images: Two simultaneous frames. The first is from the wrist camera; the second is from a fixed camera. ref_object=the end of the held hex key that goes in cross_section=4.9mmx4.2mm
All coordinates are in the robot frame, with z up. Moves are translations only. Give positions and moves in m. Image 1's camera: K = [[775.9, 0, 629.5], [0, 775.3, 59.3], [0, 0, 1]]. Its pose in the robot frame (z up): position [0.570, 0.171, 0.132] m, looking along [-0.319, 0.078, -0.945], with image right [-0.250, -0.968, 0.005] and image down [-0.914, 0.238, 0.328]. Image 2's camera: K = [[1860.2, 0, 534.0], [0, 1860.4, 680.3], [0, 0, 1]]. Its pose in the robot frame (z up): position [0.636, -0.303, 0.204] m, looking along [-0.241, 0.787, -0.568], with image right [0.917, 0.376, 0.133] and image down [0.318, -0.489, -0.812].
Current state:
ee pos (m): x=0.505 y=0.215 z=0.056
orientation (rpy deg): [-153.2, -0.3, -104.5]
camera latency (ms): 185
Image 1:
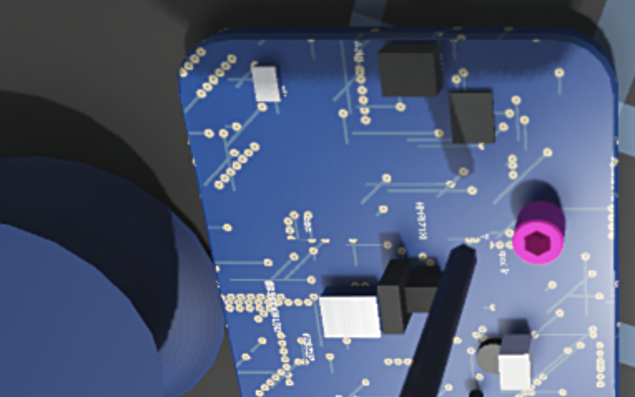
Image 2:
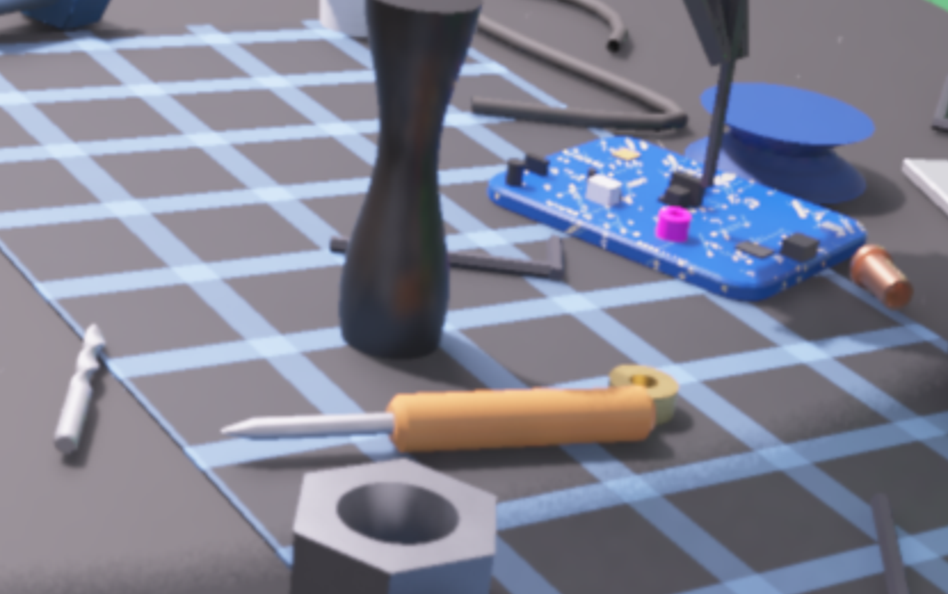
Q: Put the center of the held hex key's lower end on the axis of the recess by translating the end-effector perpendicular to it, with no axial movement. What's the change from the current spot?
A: x=-0.005 y=-0.011 z=0.000
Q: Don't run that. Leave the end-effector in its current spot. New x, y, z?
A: x=0.505 y=0.215 z=0.056
